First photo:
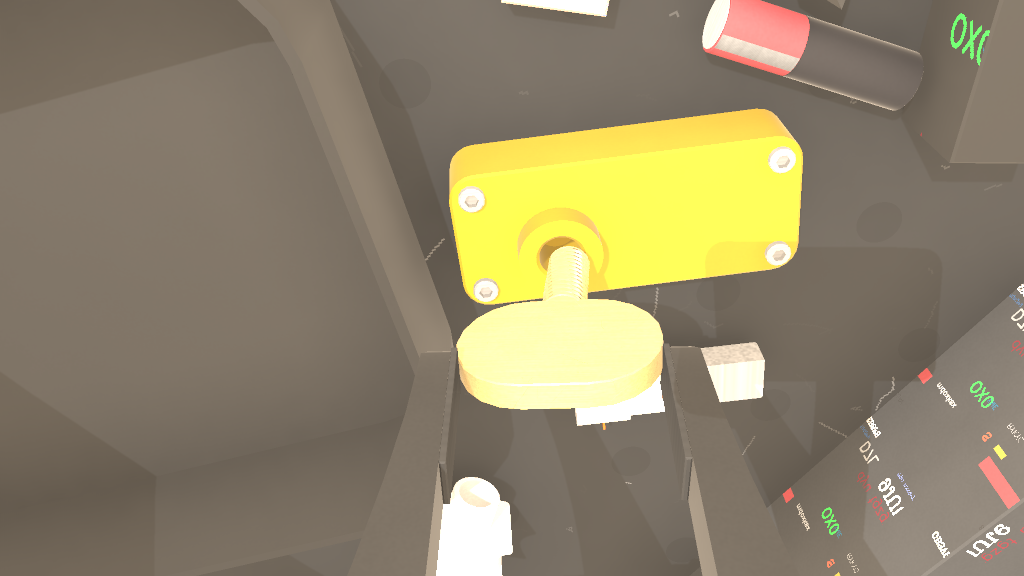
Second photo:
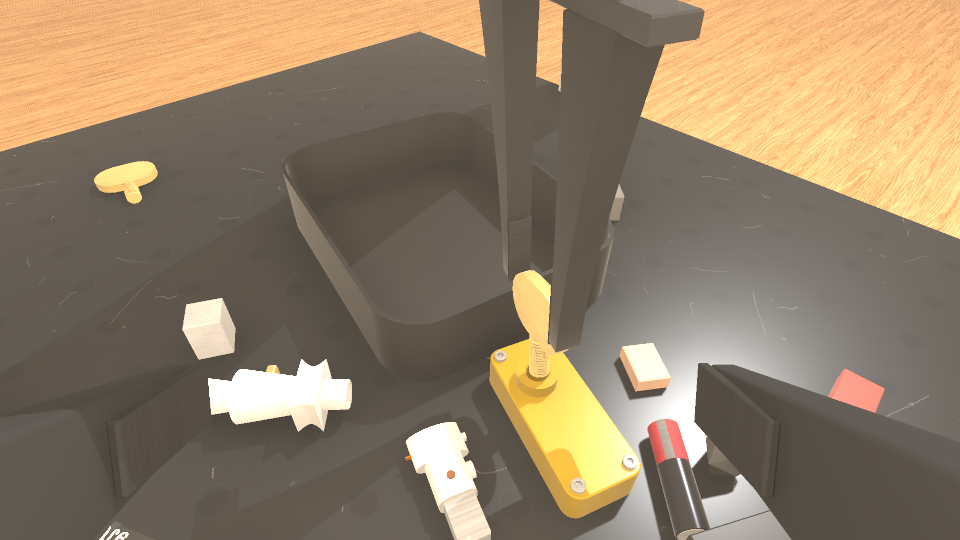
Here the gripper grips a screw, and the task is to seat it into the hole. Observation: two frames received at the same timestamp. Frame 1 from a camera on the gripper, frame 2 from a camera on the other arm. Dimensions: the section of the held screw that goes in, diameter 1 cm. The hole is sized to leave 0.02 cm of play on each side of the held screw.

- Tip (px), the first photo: (569, 263)
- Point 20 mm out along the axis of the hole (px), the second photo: (541, 343)
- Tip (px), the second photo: (539, 370)
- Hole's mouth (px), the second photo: (537, 371)
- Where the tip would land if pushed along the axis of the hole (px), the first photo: (568, 257)
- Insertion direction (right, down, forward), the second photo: [-0.01, 0.75, 0.67]
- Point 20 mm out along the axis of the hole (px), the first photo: (569, 303)
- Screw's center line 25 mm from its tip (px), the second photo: (540, 329)
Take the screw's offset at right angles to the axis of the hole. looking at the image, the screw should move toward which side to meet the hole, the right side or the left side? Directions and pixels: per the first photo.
the left side
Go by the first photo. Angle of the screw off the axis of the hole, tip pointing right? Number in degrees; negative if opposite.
9
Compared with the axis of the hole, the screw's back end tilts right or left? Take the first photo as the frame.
Left
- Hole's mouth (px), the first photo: (561, 258)
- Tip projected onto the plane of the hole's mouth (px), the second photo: (538, 373)
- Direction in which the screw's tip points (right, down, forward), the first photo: [0.10, -0.54, 0.84]
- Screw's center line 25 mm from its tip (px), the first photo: (562, 322)
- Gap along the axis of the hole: 2.5 mm
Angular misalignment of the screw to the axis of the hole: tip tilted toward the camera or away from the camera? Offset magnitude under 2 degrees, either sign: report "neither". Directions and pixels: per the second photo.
Toward
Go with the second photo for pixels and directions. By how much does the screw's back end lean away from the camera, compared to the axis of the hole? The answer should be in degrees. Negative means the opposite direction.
8
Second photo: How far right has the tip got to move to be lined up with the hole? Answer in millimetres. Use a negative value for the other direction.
-0.8
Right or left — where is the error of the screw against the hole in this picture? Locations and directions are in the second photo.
Right
